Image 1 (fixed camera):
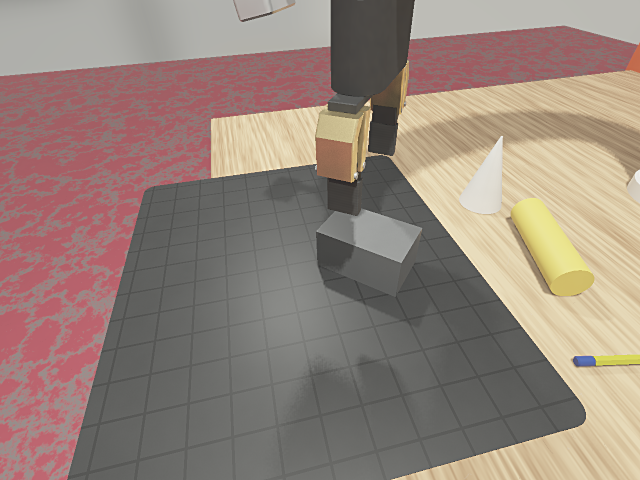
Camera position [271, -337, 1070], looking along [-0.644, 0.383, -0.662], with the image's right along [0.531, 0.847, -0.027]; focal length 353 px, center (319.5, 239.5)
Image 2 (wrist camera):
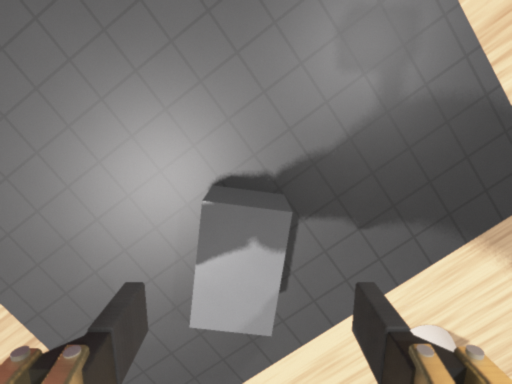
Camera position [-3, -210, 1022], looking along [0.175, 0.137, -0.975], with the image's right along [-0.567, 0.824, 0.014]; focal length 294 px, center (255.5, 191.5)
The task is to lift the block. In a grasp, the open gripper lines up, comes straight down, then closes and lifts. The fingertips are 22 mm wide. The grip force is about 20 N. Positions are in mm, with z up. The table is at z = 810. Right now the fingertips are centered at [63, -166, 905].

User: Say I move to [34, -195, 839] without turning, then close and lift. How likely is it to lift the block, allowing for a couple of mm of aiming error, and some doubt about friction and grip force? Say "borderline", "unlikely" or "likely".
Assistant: borderline

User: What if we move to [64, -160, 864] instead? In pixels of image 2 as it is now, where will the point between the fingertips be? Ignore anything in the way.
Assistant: [257, 270]

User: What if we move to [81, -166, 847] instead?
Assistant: [235, 273]

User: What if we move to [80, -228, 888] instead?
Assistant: [125, 247]

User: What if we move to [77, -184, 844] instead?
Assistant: [216, 251]
